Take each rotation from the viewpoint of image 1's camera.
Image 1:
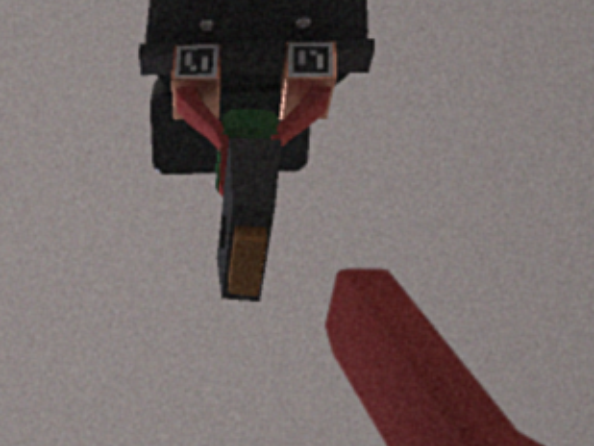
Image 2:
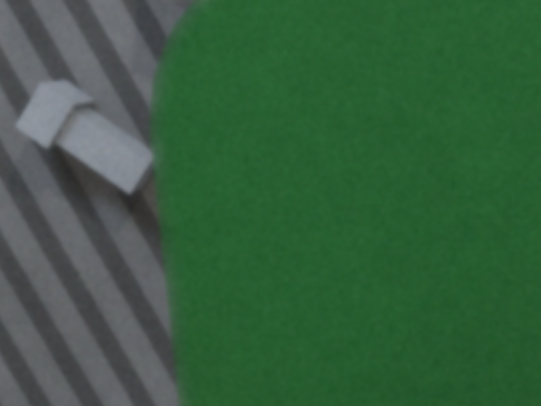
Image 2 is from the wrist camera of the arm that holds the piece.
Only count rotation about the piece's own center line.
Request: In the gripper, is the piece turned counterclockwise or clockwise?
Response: clockwise
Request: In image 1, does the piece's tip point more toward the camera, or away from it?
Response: toward
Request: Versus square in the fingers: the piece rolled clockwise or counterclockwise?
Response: clockwise
